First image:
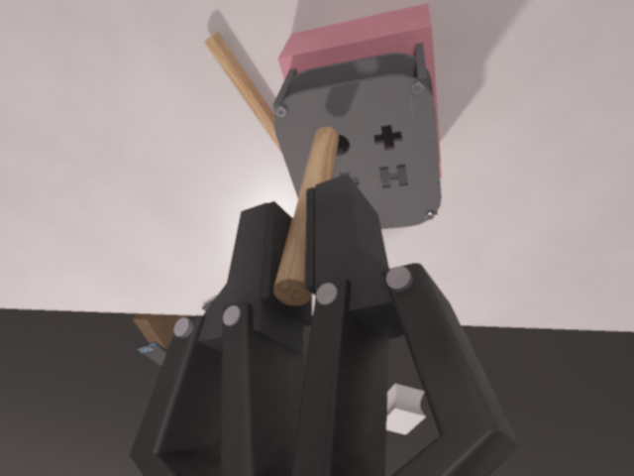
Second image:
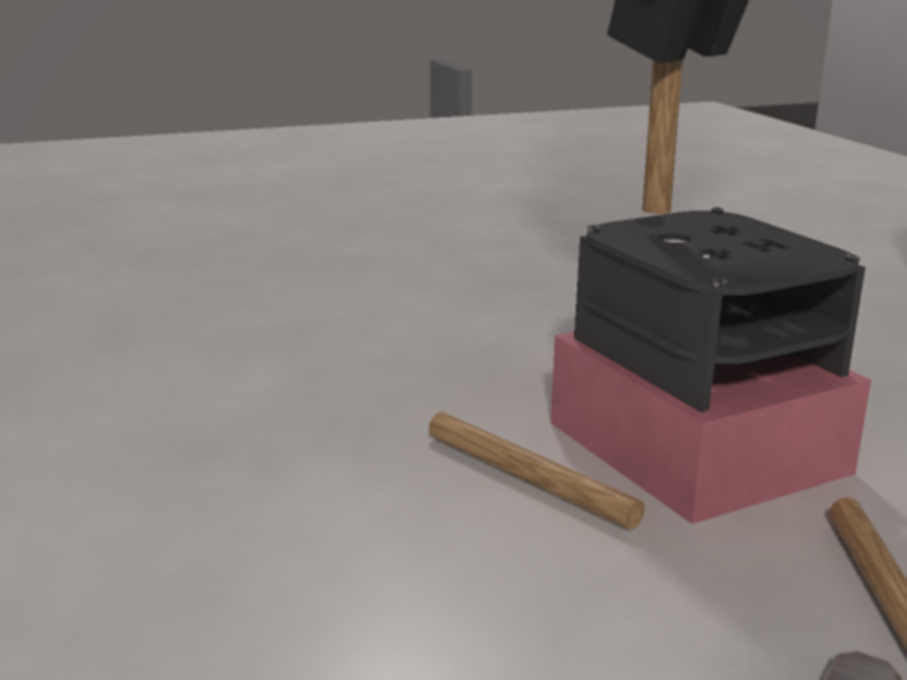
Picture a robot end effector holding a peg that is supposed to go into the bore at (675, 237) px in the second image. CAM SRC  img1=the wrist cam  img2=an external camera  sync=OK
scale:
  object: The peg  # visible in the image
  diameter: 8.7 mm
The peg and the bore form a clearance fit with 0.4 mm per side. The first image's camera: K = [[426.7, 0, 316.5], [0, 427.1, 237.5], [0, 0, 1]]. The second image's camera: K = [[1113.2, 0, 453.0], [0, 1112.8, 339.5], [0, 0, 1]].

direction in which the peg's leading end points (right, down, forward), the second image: [-0.02, 0.95, 0.30]
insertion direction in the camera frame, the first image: [0.14, -0.68, 0.72]
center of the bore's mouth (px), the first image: [337, 145]
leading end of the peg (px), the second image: [656, 211]
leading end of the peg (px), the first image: [326, 138]
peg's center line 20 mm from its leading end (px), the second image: [661, 143]
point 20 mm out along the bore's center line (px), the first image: [331, 175]
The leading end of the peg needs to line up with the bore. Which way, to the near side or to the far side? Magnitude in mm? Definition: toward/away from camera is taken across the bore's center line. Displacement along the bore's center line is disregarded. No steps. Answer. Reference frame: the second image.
near side, 4.5 mm
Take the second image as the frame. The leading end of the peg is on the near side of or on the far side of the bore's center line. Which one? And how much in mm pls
far side, 4.5 mm
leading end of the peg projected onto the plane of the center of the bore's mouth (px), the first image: [328, 128]
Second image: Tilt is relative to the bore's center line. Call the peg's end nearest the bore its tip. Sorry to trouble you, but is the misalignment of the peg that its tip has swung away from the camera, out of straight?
No
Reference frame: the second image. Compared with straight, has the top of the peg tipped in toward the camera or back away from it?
It has tipped 4 degrees back away from the camera.
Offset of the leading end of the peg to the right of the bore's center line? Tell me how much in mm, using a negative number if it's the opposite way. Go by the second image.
-6.2
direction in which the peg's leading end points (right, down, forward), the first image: [0.12, -0.63, 0.77]
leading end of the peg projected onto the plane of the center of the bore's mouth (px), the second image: [654, 232]
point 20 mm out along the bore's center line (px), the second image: [681, 171]
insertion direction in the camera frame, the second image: [-0.01, 0.93, 0.37]
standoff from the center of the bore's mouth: 6.6 mm
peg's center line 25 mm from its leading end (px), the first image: [318, 173]
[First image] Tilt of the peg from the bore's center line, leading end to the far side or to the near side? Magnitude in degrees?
far side, 4°
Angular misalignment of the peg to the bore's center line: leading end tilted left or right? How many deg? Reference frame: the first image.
left, 1°
